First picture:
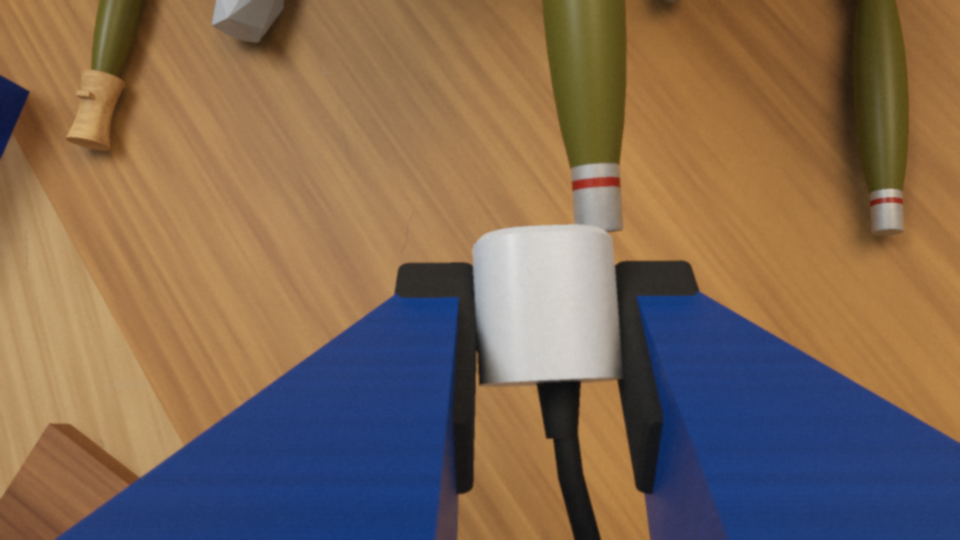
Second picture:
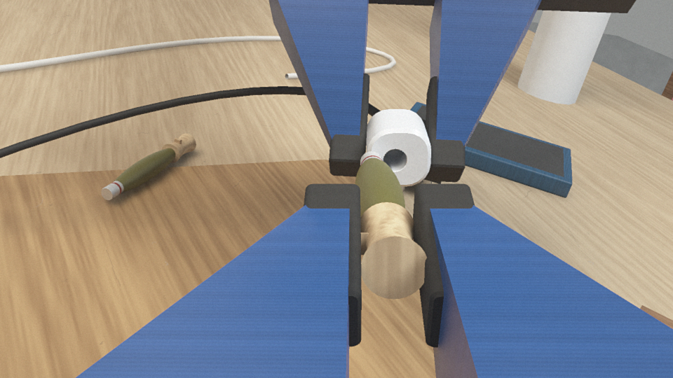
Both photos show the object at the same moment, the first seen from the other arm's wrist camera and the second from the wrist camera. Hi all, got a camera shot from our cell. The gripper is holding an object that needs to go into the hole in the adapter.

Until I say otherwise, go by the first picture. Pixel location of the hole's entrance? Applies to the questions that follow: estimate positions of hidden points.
(549, 238)
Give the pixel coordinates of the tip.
(599, 232)
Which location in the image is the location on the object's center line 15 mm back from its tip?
(590, 99)
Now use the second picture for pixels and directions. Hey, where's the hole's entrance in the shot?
(395, 160)
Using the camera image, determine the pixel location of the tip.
(371, 162)
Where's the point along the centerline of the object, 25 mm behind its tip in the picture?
(377, 190)
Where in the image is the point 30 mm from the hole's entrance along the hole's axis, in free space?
(404, 217)
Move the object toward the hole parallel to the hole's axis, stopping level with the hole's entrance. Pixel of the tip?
(371, 161)
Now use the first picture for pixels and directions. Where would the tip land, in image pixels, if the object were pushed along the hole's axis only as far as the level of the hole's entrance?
(599, 236)
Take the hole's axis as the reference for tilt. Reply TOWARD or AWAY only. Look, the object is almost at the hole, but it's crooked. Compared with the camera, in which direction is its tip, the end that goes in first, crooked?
AWAY
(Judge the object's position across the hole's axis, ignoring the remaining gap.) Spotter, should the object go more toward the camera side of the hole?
Yes
